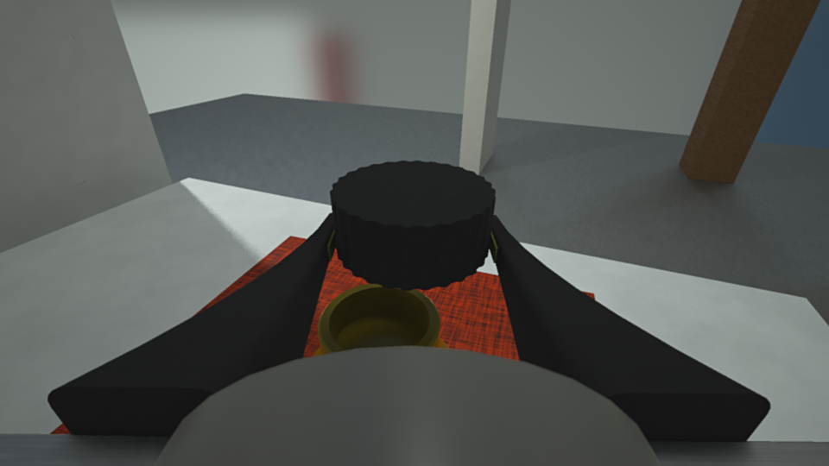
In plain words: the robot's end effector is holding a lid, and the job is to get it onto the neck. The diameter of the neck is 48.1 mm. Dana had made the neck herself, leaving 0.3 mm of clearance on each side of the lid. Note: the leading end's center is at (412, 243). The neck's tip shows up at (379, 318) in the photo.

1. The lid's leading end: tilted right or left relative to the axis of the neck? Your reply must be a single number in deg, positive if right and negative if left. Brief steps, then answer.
Leading end at (412, 243)
20 mm back along its center line: (413, 190)
If it were straight, that would be at (413, 190)
The difference has a component of 0.1 px right
At about 3.08 px/mm, that's 0.1 / 3.08 = 0.0 mm
Its upper end leans asin(0.0 / 20) = 0° that way
So: 0

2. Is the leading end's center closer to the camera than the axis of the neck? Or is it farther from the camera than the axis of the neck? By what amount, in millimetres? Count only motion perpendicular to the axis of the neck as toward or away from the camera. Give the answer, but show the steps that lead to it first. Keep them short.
Leading end at (412, 243), neck at (379, 318)
Gap along the axis ≈ 34.3 mm
Pushed straight on, it lands at (411, 316)
Its miss has a component of 0.6 px farther from the camera
Scale that way ≈ 1.76 px/mm
Offset = 0.6 / 1.76 = 0.3 mm
So: Farther, 0.3 mm

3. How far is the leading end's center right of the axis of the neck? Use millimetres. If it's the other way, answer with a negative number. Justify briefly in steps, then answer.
Leading end at (412, 243), neck at (379, 318)
Gap along the axis ≈ 34.3 mm
Pushed straight on, it lands at (411, 316)
Its miss has a component of 32.0 px right
Scale that way ≈ 2.53 px/mm
Offset = 32.0 / 2.53 = 12.6 mm
So: 12.6

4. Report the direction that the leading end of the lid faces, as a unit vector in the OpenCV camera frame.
[-0.01, 0.87, 0.50]

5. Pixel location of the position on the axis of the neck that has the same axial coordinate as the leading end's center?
(376, 244)

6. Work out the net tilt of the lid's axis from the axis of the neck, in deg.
0°

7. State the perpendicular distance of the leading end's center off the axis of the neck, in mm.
12.7 mm
